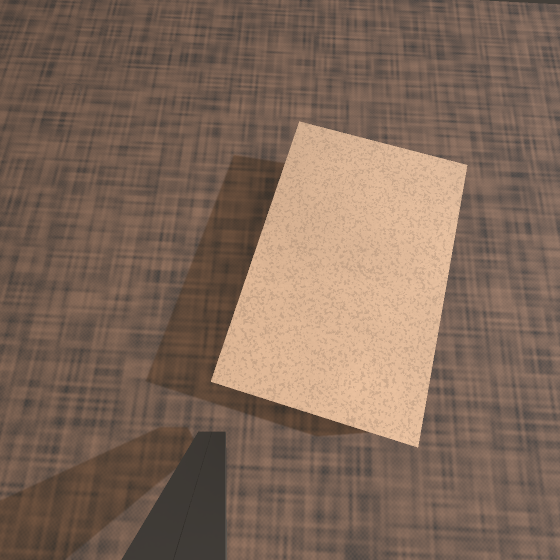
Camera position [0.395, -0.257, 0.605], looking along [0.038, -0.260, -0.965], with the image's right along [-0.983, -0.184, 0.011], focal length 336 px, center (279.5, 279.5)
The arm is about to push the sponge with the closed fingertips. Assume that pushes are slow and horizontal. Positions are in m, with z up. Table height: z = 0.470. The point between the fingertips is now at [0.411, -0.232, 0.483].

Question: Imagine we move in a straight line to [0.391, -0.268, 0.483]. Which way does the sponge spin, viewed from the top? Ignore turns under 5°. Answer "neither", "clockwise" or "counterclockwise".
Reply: neither
